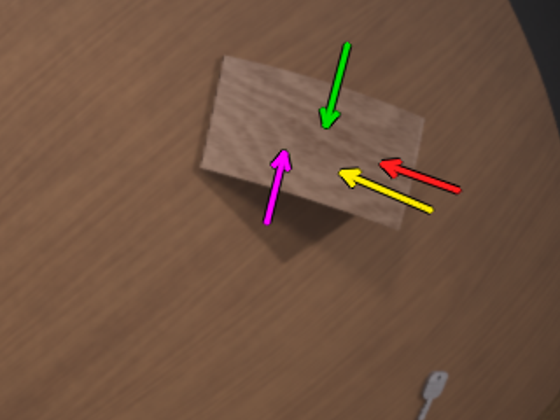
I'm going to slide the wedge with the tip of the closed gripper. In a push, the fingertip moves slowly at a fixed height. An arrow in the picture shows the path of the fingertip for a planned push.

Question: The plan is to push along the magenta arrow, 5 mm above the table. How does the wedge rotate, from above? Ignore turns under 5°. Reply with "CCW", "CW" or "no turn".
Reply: CW

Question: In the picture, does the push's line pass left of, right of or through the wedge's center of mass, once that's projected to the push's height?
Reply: Left of it

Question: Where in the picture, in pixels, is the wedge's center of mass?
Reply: (332, 147)

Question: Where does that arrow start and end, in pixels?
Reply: From (266, 222) to (284, 153)
